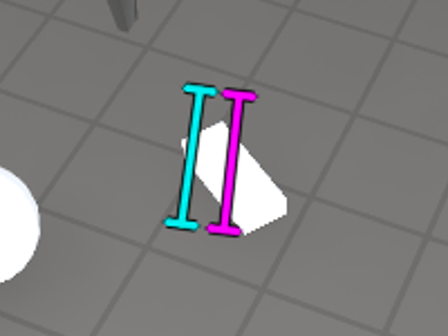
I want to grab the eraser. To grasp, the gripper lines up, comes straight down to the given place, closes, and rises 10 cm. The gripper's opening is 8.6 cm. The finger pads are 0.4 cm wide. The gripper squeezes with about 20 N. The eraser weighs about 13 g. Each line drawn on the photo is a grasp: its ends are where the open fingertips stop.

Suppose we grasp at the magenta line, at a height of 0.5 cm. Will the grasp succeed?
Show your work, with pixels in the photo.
Open fingertips: [223, 229] and [239, 95]
Way in: clear.
The fingers overlap it by 0.7 cm from their tips.
Width at the pads: 3.0 cm
Once gripped, the pads press on it about 25° from head-on.
Weight: about 13 g
Center of mass: [233, 177], 0.3 cm horizontally from the middle of where it's gripped
The pads can hold that.
Answer: Yes.
